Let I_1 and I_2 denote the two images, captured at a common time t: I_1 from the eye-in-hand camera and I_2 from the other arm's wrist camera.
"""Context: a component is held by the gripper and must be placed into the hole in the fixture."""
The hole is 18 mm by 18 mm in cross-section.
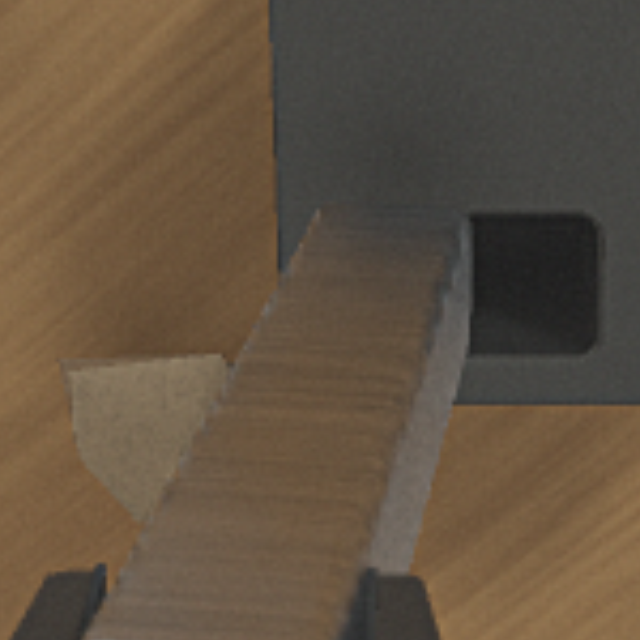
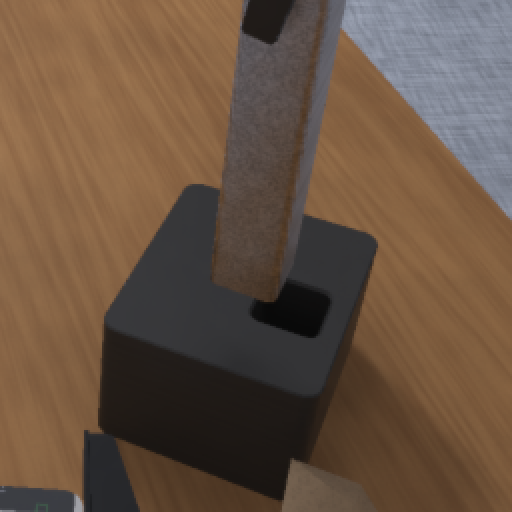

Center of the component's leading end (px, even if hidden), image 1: (393, 275)
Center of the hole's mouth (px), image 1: (522, 289)
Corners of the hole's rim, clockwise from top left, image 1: (447, 218), (598, 217), (597, 358), (449, 359)
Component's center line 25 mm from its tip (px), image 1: (359, 363)
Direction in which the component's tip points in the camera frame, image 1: [0.14, -0.27, 0.95]
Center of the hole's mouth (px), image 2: (291, 305)
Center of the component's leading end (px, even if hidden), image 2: (251, 271)
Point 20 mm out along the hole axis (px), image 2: (303, 249)
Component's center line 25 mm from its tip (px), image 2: (263, 200)
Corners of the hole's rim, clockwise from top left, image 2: (269, 274), (333, 294), (316, 338), (249, 316)
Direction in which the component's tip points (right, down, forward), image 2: [0.02, 0.71, 0.70]
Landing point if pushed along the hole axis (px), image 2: (241, 329)
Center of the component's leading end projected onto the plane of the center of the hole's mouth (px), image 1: (399, 217)

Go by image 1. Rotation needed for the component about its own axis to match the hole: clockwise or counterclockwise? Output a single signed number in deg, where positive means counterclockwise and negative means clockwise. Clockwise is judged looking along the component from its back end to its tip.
1

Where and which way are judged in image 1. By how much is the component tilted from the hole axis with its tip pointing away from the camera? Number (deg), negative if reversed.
-1

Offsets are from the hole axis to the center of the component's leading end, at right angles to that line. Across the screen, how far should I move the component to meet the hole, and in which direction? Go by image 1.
14.8 mm to the right

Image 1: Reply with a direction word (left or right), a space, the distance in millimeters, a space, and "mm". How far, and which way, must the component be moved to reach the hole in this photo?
right 14.8 mm

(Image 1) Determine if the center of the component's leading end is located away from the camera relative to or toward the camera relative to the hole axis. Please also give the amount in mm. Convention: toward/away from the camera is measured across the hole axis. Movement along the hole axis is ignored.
9.1 mm toward

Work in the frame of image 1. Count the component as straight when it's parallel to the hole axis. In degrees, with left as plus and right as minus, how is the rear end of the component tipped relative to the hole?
+6°

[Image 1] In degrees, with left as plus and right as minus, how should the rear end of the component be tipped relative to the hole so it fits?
-6°
